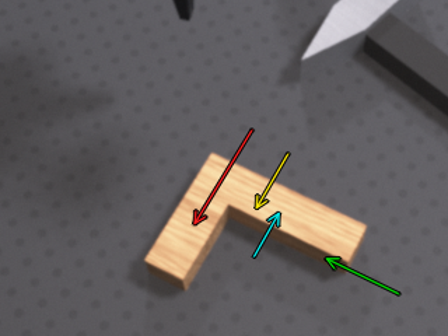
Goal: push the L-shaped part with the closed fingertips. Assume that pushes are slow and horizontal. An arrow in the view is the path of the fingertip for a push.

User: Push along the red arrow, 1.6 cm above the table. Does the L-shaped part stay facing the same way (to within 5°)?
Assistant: No.
